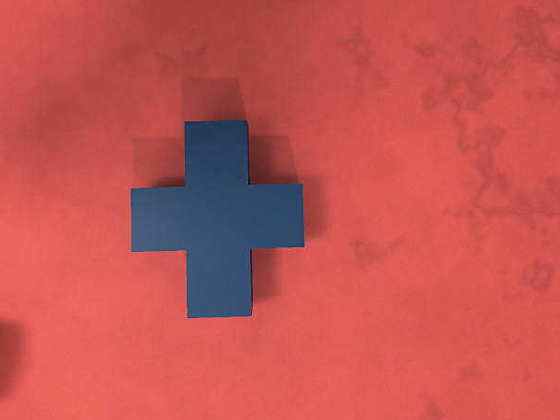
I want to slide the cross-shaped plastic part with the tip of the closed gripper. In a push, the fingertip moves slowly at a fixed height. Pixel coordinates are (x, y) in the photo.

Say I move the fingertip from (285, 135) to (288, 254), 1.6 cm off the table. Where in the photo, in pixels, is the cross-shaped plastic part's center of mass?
(219, 216)

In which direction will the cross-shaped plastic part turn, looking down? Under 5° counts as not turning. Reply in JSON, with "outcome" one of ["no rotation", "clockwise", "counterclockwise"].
{"outcome": "clockwise"}
